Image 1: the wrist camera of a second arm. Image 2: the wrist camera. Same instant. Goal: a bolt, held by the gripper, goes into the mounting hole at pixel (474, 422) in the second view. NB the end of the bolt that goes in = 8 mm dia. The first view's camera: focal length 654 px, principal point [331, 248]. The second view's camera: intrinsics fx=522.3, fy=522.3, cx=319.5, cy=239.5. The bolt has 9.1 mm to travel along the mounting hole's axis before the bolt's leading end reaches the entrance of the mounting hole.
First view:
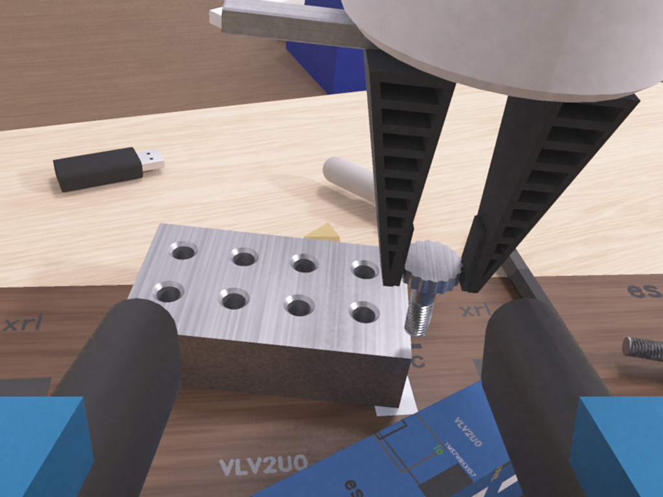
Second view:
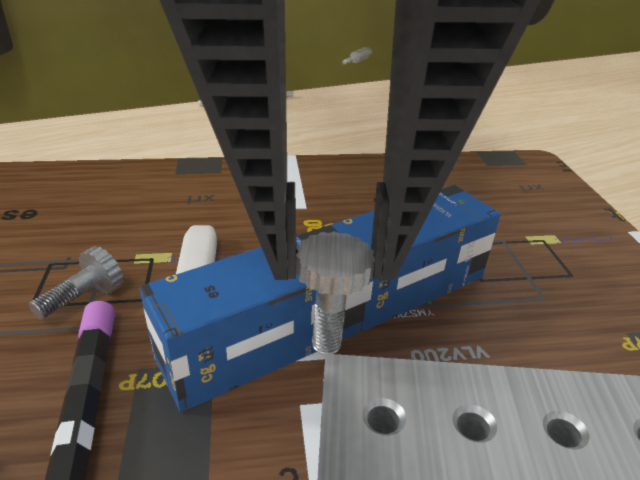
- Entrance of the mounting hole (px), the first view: [299, 305]
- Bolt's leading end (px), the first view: [415, 329]
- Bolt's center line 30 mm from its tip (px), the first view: [431, 261]
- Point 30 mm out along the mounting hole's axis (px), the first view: [305, 239]
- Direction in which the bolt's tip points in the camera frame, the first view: [-0.07, 0.76, 0.65]
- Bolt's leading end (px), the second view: [326, 344]
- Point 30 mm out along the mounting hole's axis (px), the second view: [503, 342]
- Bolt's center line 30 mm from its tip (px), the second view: [335, 255]
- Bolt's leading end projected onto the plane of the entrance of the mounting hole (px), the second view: [324, 366]
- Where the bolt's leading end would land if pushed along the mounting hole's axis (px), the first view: [410, 347]
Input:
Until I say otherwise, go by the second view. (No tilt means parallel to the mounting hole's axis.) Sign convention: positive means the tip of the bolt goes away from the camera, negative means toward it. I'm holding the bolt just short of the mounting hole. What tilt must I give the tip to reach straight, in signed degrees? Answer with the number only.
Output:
2
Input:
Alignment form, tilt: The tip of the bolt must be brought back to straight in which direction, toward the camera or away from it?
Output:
The tip must be brought back 2° away from the camera.
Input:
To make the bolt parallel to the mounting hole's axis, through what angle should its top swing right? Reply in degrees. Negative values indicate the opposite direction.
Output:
-1
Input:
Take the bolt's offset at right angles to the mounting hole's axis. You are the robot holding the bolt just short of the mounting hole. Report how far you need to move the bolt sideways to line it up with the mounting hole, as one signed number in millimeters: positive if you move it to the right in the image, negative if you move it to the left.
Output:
+41.9 mm
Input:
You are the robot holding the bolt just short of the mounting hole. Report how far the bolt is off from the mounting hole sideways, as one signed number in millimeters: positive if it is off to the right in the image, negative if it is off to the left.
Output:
-41.9 mm
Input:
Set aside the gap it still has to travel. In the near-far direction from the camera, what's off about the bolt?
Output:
It's too far from the camera.
